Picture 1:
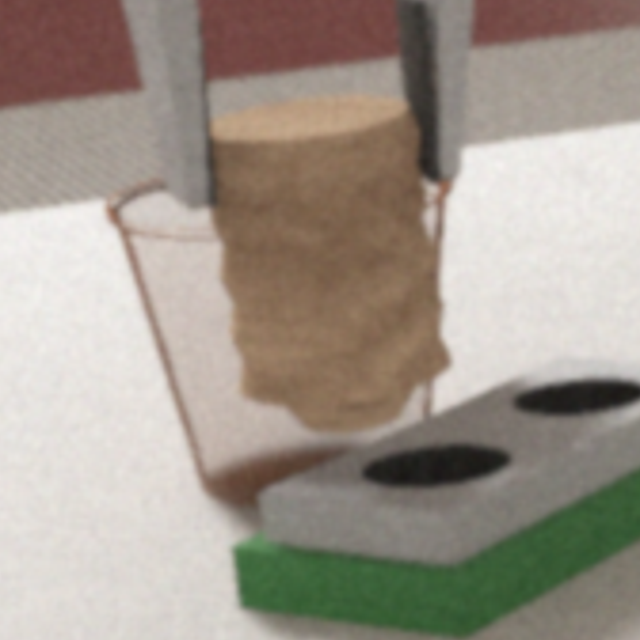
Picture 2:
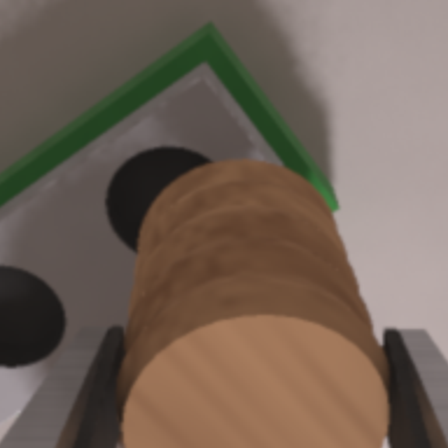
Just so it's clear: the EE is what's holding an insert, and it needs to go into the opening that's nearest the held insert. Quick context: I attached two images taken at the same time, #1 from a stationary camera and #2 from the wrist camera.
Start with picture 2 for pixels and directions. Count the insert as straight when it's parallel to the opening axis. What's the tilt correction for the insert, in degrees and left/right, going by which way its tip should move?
2° right
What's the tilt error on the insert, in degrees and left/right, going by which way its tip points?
2° left
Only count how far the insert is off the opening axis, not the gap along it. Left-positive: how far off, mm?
-15.3 mm
